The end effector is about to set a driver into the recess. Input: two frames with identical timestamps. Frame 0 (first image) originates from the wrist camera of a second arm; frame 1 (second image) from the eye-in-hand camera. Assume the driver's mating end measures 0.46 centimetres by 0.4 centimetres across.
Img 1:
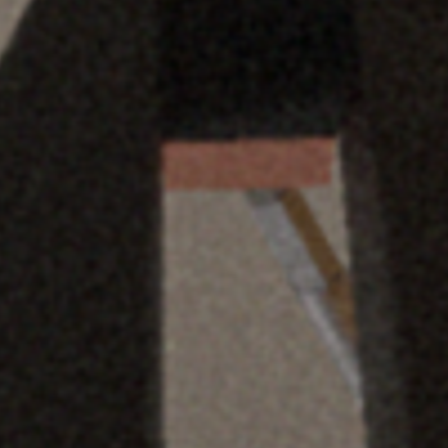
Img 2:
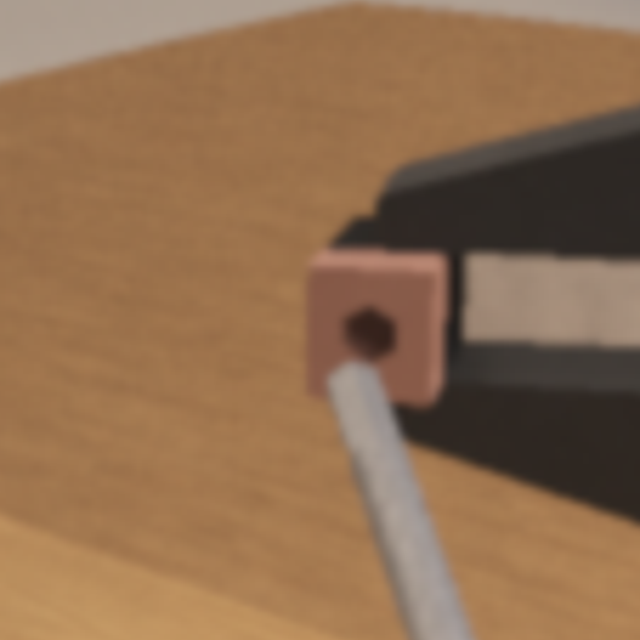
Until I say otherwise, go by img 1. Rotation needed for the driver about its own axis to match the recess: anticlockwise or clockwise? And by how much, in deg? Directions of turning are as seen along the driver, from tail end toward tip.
clockwise, 5 degrees
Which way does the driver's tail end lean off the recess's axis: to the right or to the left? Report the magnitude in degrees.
right, 25 degrees
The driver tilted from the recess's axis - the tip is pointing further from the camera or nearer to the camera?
further
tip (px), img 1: [267, 186]
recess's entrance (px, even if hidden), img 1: [245, 127]
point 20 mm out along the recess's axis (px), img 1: [240, 253]
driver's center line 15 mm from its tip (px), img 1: [338, 314]
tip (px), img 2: [351, 382]
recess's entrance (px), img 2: [369, 335]
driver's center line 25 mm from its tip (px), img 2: [423, 591]
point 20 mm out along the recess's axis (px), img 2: [326, 395]
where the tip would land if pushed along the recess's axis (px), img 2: [369, 356]
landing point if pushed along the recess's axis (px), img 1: [270, 126]
